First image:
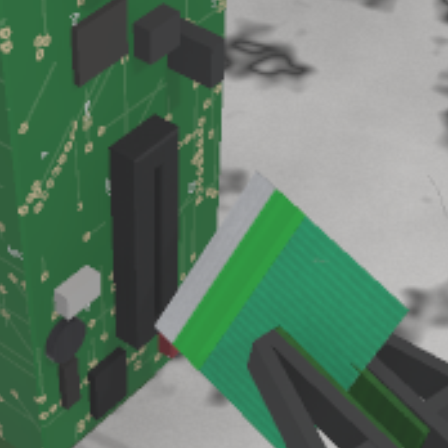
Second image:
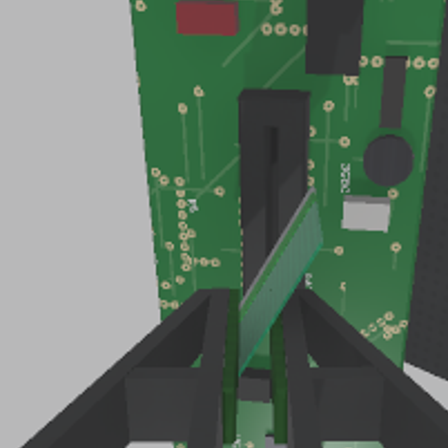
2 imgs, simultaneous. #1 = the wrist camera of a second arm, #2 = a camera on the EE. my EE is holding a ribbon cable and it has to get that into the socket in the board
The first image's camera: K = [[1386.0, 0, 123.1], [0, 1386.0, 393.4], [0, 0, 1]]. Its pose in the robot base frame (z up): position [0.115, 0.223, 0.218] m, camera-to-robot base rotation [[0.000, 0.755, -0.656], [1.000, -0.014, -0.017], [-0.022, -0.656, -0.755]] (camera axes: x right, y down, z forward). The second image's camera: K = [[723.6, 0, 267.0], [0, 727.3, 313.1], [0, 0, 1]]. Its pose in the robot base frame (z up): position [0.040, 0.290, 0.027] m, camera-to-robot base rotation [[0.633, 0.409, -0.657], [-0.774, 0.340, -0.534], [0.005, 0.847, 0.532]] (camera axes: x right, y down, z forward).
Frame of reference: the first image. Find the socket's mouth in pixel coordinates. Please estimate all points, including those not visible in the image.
(159,246)

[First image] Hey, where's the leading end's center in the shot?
(204,251)

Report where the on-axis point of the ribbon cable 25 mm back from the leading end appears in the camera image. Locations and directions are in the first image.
(323,366)

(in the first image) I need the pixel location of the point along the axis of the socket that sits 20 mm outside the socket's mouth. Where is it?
(264,307)

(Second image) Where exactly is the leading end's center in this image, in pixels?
(261,272)

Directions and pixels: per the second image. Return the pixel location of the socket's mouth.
(271,225)

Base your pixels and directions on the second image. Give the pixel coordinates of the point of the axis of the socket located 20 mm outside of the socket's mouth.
(248,290)

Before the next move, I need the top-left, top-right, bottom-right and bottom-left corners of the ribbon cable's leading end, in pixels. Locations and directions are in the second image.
(309,189), (312,191), (216,349), (213,347)

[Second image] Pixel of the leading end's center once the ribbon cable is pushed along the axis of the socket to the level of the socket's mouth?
(270,246)

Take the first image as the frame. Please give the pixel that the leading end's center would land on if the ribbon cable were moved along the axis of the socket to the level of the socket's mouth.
(160,226)

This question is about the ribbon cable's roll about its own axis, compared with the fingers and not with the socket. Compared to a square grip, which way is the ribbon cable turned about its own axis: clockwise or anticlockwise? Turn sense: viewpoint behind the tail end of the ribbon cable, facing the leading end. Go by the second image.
clockwise

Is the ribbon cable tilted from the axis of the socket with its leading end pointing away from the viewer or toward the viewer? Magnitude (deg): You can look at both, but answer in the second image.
away, 13°

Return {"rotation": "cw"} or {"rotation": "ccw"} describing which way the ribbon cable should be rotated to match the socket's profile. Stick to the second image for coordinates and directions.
{"rotation": "ccw"}

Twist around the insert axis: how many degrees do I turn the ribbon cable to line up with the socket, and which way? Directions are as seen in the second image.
29°, counterclockwise

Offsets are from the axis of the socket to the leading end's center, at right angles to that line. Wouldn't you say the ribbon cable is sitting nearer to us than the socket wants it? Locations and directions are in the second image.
No

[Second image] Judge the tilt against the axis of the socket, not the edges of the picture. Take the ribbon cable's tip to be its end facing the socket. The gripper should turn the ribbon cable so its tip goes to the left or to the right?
So the tip goes to the right.

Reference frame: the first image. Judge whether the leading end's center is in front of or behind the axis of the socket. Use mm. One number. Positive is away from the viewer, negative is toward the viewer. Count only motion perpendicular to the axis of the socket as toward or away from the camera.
-3

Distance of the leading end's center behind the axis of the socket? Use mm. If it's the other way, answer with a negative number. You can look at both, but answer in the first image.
-3
